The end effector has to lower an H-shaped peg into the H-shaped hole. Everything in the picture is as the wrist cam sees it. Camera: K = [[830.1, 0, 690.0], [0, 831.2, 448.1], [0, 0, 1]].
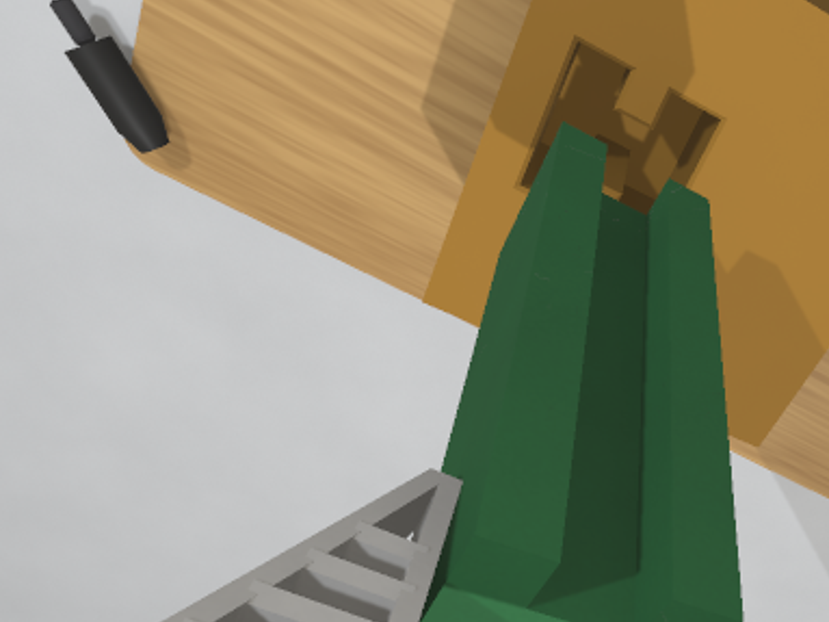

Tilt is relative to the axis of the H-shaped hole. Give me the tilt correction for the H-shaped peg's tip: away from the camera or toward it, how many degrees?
Away from the camera, 7°
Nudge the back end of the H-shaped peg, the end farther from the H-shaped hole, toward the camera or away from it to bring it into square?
Toward the camera
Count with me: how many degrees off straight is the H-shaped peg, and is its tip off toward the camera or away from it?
7 degrees, toward the camera.
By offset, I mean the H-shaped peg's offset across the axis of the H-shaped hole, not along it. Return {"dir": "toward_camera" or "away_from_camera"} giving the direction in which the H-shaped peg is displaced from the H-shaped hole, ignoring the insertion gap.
{"dir": "away_from_camera"}
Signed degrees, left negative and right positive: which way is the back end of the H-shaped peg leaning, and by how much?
+3°
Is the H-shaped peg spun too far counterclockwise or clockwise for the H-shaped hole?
Clockwise
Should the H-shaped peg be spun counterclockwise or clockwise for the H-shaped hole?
Counterclockwise
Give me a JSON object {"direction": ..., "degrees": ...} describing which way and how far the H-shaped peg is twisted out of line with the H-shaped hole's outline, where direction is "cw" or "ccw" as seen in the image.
{"direction": "cw", "degrees": 3}
